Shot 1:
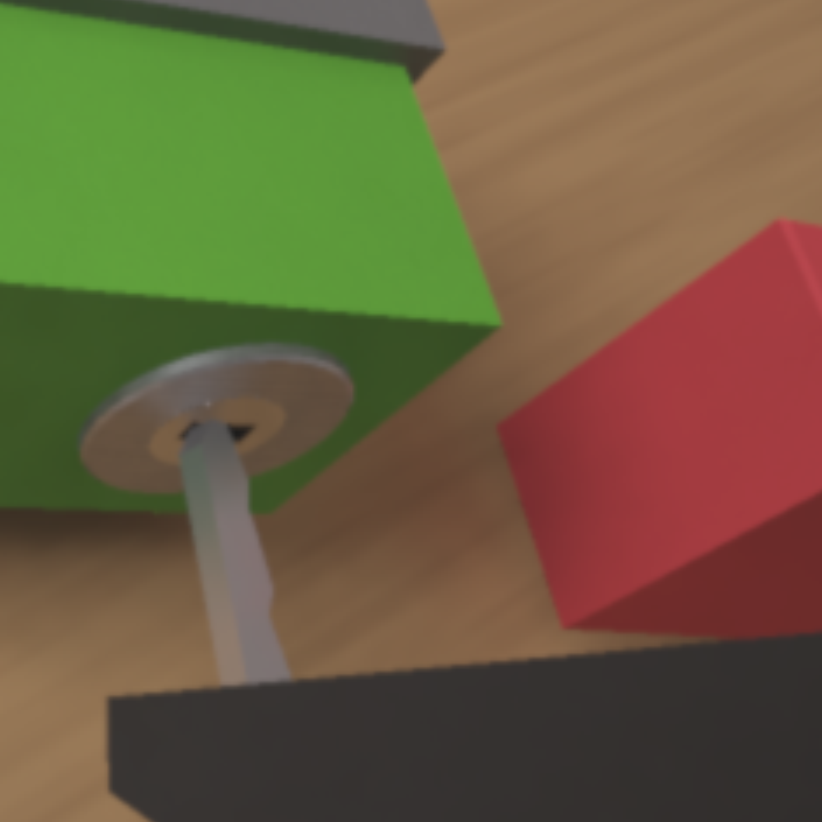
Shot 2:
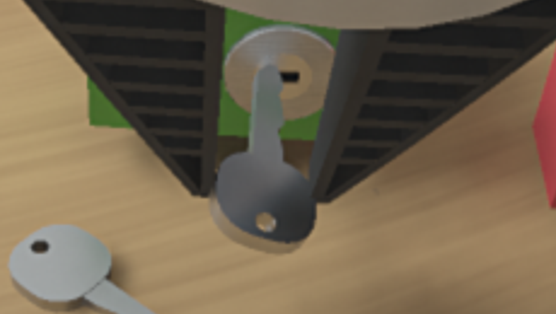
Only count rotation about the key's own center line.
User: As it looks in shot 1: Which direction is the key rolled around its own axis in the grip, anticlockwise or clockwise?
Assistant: Clockwise

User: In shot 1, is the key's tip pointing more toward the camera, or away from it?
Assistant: Away

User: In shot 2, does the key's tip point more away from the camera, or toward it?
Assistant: Away

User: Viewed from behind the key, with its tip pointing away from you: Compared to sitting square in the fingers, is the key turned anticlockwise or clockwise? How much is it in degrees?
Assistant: Clockwise, 18 degrees
